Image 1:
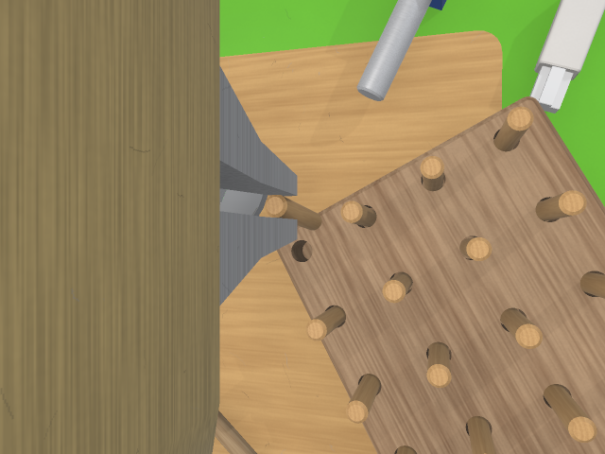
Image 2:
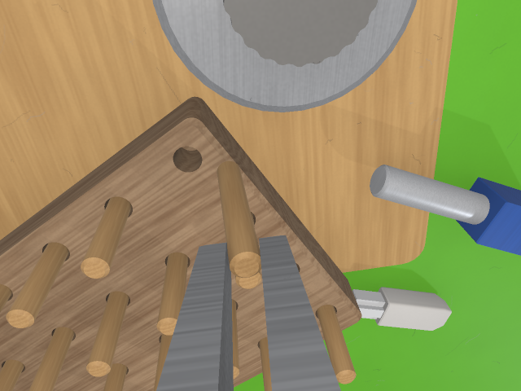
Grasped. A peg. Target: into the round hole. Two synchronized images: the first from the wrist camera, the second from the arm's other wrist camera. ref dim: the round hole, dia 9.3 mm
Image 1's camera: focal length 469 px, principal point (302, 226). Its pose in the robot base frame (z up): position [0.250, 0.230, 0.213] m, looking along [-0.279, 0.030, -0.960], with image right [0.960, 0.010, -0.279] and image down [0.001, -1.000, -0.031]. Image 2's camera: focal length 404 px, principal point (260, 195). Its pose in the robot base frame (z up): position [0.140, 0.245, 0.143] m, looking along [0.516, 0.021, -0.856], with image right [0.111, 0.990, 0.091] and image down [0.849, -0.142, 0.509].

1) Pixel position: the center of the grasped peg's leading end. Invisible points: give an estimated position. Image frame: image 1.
(313, 221)

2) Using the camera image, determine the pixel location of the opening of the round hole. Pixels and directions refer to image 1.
(301, 251)

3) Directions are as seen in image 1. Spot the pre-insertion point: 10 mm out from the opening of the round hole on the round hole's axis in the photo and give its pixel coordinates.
(294, 251)

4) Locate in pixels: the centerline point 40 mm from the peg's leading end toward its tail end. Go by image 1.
(283, 208)

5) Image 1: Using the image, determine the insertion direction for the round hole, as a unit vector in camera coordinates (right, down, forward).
[0.28, 0.03, 0.96]

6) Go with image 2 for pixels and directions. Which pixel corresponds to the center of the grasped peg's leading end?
(228, 170)

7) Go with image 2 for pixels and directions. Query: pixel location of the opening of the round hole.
(187, 159)

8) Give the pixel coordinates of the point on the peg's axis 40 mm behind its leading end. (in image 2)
(242, 244)

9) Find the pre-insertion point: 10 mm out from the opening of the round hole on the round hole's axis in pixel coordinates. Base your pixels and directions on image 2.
(185, 173)

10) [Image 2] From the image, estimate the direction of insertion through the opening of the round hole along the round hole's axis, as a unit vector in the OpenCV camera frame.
[-0.09, -0.51, 0.86]

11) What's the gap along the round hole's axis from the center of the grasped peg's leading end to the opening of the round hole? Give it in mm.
1.2 mm

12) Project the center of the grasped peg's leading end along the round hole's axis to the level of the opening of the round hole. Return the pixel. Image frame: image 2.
(228, 168)

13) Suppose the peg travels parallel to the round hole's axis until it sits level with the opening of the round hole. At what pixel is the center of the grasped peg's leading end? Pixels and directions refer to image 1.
(314, 221)

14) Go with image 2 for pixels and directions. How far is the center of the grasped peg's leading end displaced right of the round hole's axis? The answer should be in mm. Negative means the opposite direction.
13.2

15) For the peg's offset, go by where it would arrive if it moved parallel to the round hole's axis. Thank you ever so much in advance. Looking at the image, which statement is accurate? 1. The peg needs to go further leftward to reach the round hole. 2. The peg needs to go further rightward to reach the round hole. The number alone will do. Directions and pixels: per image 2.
1

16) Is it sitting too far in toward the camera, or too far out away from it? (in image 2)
Too far out away from it

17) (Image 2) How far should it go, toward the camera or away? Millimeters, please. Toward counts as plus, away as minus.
+2.5 mm

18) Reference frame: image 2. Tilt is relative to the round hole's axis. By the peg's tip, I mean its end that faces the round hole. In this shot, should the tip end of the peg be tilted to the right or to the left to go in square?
It should be tilted to the right.

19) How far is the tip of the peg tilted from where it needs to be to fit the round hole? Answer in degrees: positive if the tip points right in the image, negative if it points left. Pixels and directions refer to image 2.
-3°

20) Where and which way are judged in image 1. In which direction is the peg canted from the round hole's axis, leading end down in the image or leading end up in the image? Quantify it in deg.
Down, 3°

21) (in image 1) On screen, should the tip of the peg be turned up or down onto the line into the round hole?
up
